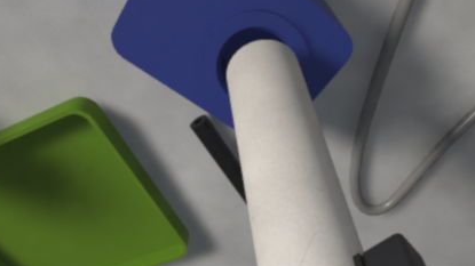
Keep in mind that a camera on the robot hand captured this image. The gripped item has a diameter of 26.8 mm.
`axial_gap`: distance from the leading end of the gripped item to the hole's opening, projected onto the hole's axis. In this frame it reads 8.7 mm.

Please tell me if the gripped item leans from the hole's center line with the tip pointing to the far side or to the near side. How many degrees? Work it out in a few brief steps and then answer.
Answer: Tip at (263,74)
50 mm back along its center line: (287,171)
If it were straight, that would be at (275,143)
The difference has a component of 32.1 px to the far side
At about 2.94 px/mm, that's 32.1 / 2.94 = 10.9 mm
Its rear end leans asin(10.9 / 50) = 13° that way, so its tip points to the near side
So: near side, 13 degrees
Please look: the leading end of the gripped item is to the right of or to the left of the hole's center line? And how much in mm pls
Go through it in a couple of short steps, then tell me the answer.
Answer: Tip at (263,74), hole at (256,69)
Gap along the axis ≈ 8.7 mm
Pushed straight in, it lands at (261,65)
Its miss has a component of 5.5 px right
Scale that way ≈ 2.61 px/mm
Offset = 5.5 / 2.61 = 2.1 mm
So: right, 2.1 mm
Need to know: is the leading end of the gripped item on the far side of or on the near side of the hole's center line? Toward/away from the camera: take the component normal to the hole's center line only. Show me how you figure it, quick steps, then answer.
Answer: Tip at (263,74), hole at (256,69)
Gap along the axis ≈ 8.7 mm
Pushed straight in, it lands at (261,65)
Its miss has a component of 2.8 px to the near side
Scale that way ≈ 2.59 px/mm
Offset = 2.8 / 2.59 = 1.1 mm
So: near side
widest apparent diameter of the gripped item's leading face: 73 px
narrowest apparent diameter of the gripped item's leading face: 63 px
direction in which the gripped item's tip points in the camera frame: [-0.14, -0.79, 0.59]
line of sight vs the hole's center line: 21 degrees
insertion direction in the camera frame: [-0.06, -0.66, 0.75]
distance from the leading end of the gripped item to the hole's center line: 2.4 mm
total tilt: 13 degrees
